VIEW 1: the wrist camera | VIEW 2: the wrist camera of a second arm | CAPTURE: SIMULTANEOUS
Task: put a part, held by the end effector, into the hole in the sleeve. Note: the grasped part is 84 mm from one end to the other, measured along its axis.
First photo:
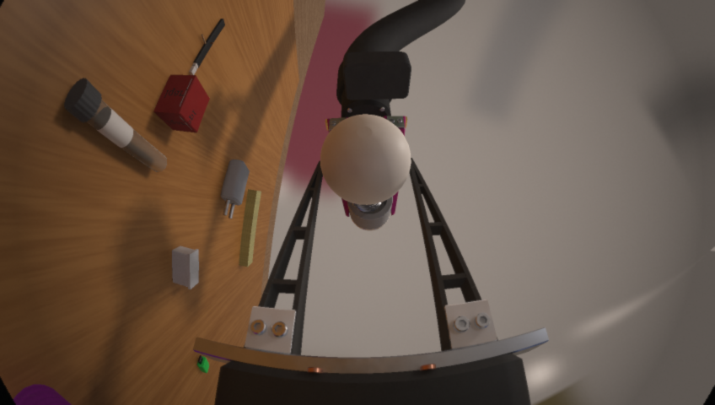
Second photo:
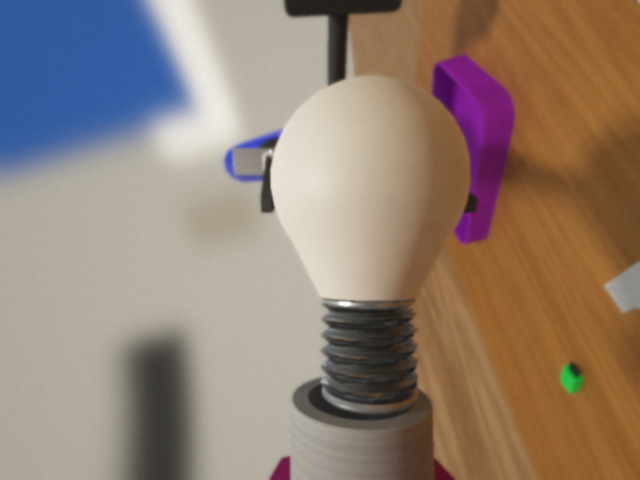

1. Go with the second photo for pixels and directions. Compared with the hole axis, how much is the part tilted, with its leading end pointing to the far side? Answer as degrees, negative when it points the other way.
-1

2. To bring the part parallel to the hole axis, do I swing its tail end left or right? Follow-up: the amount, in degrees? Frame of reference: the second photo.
0°
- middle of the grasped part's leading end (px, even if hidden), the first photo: [366, 197]
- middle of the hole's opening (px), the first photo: [369, 197]
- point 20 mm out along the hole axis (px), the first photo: [369, 186]
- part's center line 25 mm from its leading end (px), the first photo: [366, 183]
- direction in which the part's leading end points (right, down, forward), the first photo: [0.04, 0.41, 0.91]
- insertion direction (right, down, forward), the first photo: [0.04, 0.42, 0.91]
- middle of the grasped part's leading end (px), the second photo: [369, 394]
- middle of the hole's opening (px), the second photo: [360, 396]
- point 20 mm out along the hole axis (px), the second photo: [359, 319]
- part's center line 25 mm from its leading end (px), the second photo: [368, 299]
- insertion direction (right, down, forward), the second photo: [0.00, 1.00, -0.07]
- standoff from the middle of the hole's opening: 0 mm
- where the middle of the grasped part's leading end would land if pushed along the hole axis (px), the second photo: [369, 395]
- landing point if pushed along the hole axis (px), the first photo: [366, 197]
